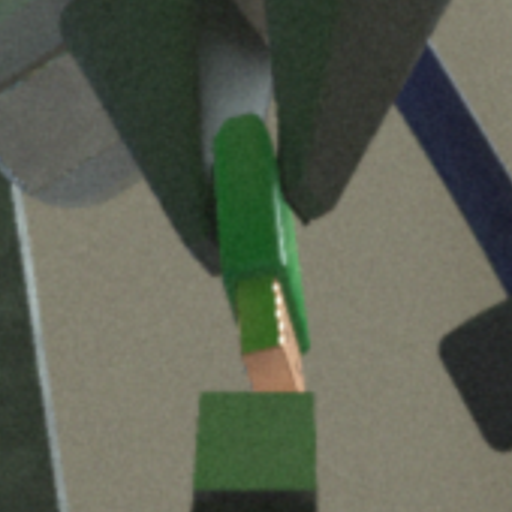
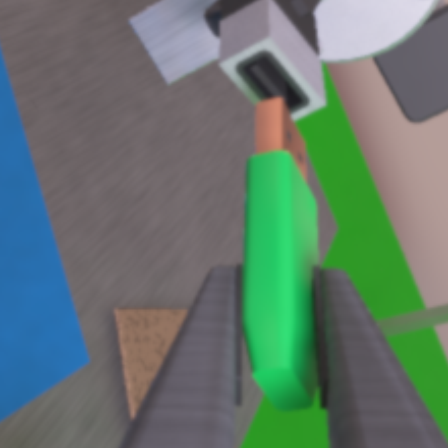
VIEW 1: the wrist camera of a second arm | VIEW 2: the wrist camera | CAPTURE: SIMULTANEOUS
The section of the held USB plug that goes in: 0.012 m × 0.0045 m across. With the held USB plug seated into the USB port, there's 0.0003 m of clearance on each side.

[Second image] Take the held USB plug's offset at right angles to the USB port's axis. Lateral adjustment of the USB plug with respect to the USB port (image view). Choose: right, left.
Left
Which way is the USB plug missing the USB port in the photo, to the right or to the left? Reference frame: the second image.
It's missing it to the right.
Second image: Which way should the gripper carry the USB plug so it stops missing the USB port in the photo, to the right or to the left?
It should carry it to the left.
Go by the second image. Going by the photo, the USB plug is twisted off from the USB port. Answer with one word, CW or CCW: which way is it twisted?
CW
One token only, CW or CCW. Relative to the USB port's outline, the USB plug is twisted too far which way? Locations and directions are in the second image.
CW
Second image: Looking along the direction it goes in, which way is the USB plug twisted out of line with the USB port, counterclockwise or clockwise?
It's twisted 13.3° clockwise out of line.
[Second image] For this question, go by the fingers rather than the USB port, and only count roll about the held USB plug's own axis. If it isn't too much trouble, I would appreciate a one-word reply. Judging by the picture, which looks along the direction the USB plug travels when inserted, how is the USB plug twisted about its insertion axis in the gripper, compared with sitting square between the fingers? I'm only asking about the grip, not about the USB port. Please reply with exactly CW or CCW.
CCW
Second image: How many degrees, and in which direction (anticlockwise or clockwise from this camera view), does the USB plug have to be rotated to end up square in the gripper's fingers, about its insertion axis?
21.1°, clockwise
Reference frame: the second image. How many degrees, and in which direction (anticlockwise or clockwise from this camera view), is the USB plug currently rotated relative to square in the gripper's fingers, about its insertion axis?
21.1°, anticlockwise
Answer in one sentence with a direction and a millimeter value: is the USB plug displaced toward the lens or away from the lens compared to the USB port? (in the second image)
It is displaced 1 mm toward the lens.
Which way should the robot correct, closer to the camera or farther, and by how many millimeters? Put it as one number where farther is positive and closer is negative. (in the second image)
+1 mm
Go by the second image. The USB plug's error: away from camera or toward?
Toward the camera.
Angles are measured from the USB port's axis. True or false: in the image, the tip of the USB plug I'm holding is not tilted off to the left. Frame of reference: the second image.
True
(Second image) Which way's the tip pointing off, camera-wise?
Toward the camera.
